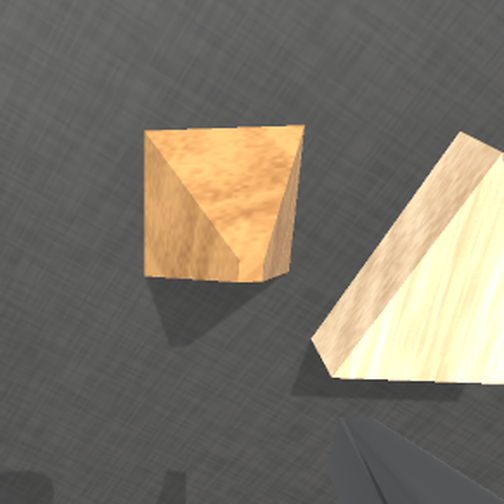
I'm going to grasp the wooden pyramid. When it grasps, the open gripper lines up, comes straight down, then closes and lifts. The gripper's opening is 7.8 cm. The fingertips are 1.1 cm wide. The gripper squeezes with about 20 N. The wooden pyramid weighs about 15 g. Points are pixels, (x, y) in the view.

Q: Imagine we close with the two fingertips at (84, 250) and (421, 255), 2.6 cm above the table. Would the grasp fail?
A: No
